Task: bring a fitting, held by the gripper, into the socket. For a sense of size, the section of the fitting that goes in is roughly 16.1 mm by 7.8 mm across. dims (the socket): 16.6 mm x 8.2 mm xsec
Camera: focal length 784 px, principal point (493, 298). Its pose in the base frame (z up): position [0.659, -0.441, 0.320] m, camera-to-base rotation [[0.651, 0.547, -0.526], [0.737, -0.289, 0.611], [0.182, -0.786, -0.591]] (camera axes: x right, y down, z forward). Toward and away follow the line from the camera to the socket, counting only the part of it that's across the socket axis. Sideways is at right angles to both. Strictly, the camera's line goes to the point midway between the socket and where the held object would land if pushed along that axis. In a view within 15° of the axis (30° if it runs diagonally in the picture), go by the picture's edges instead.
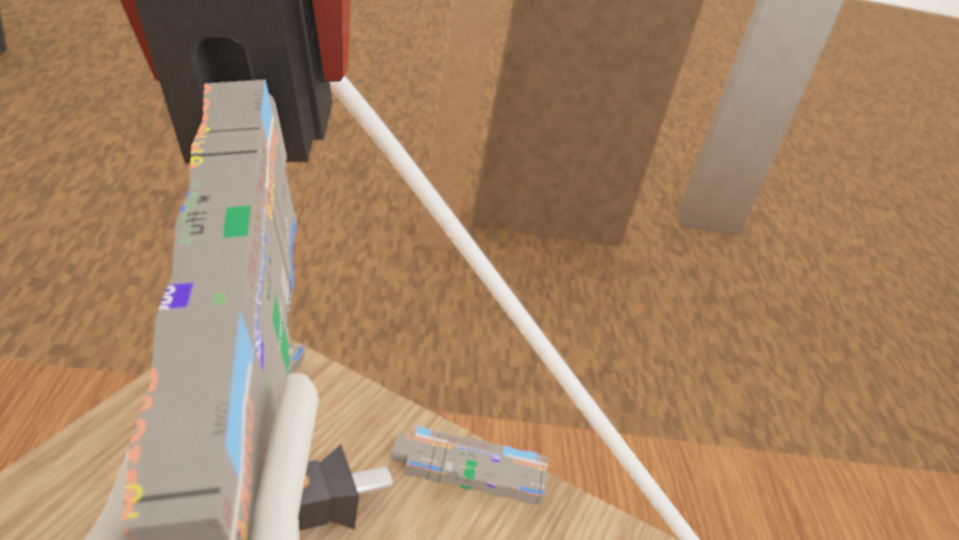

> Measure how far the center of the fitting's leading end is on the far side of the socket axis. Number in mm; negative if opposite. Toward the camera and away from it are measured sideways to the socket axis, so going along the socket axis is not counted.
+2
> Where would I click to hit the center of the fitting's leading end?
(257, 128)
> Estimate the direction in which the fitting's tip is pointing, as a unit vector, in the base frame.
[-0.84, 0.52, 0.13]
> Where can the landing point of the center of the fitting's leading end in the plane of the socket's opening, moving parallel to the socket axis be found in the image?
(262, 114)
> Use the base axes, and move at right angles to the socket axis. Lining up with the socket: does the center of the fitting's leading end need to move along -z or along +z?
+z
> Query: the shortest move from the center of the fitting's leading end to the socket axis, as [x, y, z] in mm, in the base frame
[-3.3, -4.8, 4.5]
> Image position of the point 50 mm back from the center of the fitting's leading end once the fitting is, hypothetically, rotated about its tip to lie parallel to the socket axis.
(181, 338)
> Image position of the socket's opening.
(227, 86)
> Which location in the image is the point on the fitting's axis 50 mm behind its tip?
(233, 349)
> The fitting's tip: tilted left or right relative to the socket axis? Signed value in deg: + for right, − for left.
-7
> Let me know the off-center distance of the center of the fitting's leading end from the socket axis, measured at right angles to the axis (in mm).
7 mm
